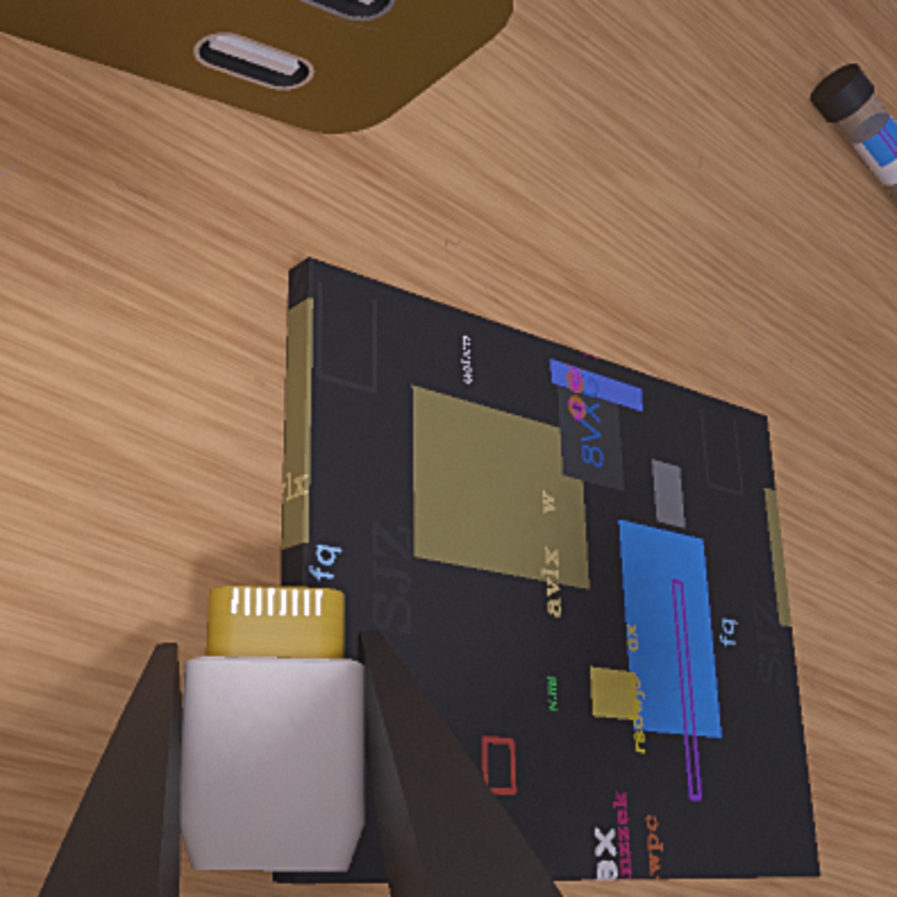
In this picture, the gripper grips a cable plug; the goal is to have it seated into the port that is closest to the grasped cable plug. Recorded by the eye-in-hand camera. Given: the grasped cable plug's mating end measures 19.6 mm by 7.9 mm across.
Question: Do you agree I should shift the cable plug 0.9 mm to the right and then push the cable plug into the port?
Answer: Not yet. Swing the cable plug's tail end 4 degrees to the right and 3 degrees away from the viewer, pivoting on its tip. Twist it 32 degrees clockwise, as seen from its tail end. Then make that move, and slide it straight in.
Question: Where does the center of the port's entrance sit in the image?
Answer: (255, 62)
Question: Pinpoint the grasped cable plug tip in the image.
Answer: (276, 592)
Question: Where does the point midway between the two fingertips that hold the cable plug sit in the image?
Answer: (269, 675)
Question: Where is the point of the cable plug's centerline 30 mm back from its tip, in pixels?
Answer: (271, 810)
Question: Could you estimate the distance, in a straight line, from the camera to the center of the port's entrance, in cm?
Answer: 20.0 cm
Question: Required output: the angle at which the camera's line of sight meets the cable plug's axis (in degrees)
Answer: 78 degrees
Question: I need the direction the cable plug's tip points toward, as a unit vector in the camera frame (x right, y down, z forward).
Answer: [0.01, -0.95, 0.32]
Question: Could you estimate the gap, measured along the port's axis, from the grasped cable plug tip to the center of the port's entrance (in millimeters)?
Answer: 87.3 mm
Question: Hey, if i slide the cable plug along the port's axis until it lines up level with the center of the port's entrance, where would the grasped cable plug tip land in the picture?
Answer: (249, 63)
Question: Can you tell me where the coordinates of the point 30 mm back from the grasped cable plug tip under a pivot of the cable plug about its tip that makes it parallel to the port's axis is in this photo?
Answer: (287, 809)
